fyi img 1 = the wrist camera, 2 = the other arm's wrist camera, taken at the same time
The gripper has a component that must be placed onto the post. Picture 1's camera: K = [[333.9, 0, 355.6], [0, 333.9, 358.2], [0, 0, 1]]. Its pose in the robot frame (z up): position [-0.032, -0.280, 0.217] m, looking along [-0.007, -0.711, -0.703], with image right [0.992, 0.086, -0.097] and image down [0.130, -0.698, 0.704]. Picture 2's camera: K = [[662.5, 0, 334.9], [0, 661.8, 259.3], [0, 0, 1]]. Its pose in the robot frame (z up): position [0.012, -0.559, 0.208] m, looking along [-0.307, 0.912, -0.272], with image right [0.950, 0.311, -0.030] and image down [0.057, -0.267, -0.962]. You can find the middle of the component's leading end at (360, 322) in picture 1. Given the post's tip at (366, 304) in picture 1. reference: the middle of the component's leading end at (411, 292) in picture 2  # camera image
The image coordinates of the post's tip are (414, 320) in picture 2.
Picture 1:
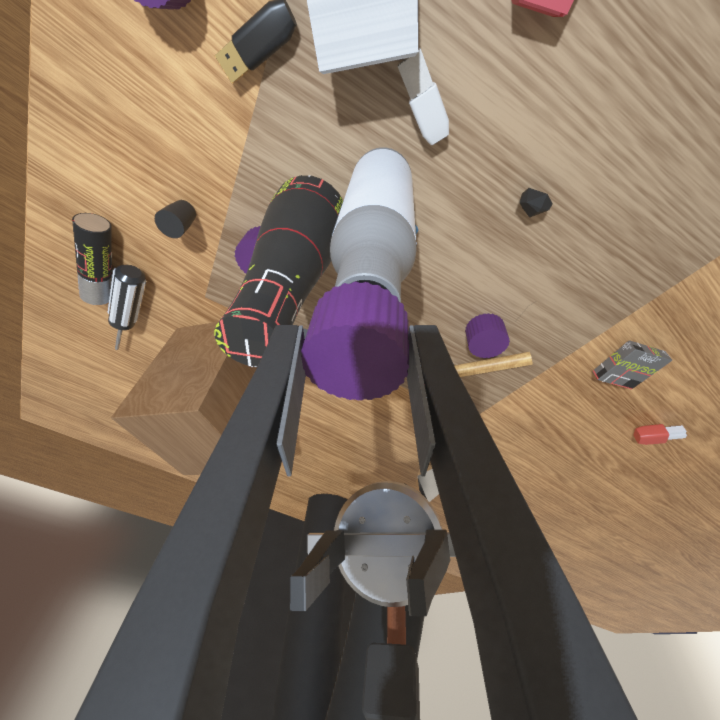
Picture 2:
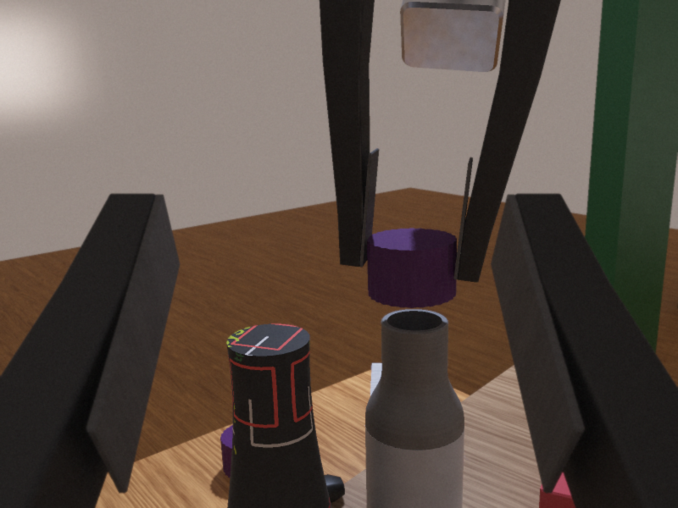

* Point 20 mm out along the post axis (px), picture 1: (360, 344)
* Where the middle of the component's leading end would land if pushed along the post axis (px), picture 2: (411, 320)
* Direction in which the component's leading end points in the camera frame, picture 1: [0.10, -0.71, 0.70]
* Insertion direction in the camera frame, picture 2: [0.03, 0.96, 0.27]
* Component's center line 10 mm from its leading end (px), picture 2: (411, 264)
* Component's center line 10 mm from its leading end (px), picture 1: (357, 344)

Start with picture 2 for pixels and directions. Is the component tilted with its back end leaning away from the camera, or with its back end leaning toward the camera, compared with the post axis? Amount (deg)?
0°
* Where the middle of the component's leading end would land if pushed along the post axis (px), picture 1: (363, 304)
